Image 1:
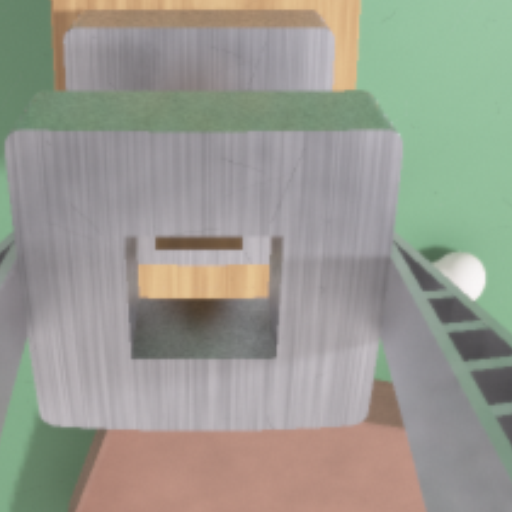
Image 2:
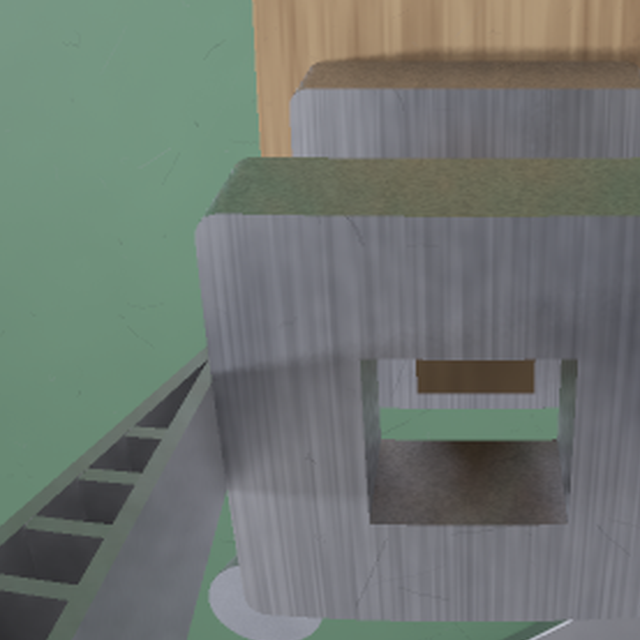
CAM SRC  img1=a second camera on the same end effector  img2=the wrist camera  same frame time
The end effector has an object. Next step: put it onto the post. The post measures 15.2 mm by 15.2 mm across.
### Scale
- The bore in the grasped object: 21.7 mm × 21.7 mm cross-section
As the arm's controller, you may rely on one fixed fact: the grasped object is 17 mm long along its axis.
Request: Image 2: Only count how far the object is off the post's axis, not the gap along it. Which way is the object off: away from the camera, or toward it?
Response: toward

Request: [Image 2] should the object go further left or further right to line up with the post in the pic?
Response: further right

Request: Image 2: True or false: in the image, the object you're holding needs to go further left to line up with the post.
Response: False
